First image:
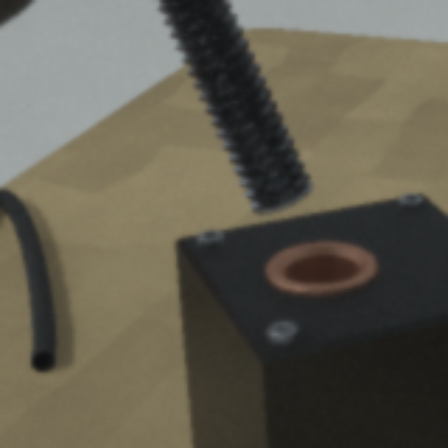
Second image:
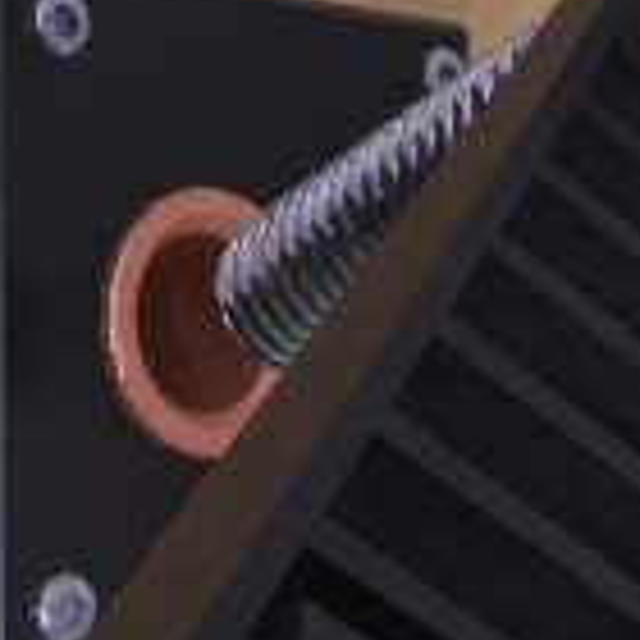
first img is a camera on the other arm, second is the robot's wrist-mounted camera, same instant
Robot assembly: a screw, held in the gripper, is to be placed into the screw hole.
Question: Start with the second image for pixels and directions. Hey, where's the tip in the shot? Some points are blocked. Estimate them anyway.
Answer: (289, 296)
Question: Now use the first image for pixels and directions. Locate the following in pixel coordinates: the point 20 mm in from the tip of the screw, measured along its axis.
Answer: (236, 96)
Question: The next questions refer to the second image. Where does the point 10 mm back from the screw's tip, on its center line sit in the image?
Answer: (356, 253)
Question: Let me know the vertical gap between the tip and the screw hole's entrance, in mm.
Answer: 13.9
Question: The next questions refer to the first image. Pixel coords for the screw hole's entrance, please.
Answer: (321, 264)
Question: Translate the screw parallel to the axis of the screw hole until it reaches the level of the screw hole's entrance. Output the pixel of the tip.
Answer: (287, 271)
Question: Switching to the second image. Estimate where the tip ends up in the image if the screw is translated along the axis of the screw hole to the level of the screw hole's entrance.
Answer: (151, 317)
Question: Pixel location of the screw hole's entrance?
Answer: (216, 320)
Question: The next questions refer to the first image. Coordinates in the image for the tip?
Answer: (283, 199)
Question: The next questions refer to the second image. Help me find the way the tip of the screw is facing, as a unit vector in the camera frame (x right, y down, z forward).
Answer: [-0.58, 0.39, 0.71]
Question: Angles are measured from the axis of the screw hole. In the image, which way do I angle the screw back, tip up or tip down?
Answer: Tip up
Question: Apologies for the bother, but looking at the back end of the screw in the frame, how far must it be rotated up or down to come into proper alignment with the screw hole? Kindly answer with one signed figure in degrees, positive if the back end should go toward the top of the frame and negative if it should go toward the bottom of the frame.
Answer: -12.8°
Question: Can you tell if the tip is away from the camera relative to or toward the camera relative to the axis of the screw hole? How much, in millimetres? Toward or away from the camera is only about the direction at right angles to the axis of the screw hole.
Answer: 6.3 mm toward
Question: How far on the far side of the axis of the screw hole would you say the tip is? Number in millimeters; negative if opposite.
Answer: -6.3
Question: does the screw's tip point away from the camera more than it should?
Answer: yes
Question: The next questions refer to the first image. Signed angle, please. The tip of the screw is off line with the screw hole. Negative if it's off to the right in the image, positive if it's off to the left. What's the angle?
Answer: -20.4°
